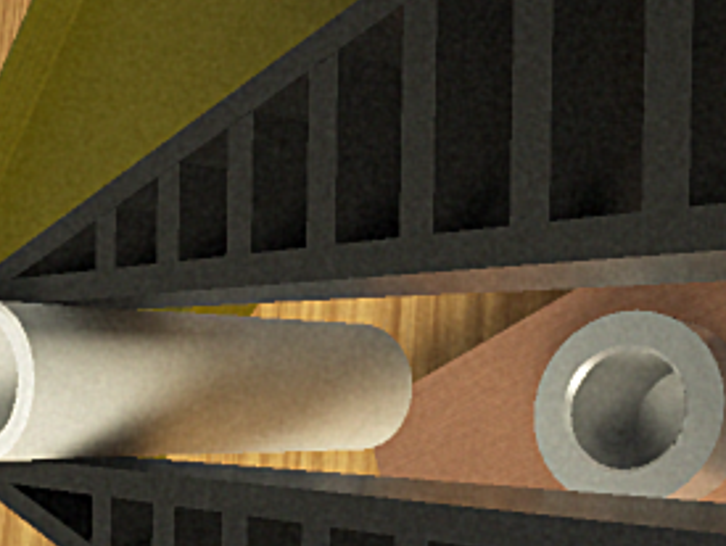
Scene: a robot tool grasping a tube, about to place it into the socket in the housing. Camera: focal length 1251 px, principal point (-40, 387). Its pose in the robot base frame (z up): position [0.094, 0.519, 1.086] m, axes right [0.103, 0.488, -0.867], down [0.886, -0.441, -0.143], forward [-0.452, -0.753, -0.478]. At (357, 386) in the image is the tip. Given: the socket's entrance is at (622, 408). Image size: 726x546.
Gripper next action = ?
Swing the tube's tail end 6.5 deg toward the top of the picture and 7.7 deg away from the viewer, pivoting on its tip. Move the tube 4.4 mm toward the top of the picture and 7.9 mm toward the viewer. Then guide it straight in.
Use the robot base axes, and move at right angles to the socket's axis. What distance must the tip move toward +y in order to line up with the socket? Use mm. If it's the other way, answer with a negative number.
9.0
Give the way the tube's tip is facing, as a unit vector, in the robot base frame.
[-0.17, -0.04, -0.98]
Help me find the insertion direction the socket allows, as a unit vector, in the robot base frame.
[0.00, 0.00, -1.00]
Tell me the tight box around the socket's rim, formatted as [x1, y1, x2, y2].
[567, 349, 682, 468]
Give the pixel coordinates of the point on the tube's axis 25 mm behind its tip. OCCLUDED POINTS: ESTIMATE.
(223, 384)
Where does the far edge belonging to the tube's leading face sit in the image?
(307, 376)
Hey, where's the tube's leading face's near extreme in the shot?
(411, 397)
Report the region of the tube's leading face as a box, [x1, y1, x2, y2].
[306, 323, 412, 449]
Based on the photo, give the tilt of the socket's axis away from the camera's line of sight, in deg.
33.9
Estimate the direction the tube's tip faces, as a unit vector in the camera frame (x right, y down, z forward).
[0.82, 0.01, 0.58]
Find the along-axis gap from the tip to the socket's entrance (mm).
42.5
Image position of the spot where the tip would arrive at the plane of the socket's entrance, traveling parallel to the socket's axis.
(565, 428)
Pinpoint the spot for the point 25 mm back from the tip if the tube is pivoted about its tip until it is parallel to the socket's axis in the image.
(208, 356)
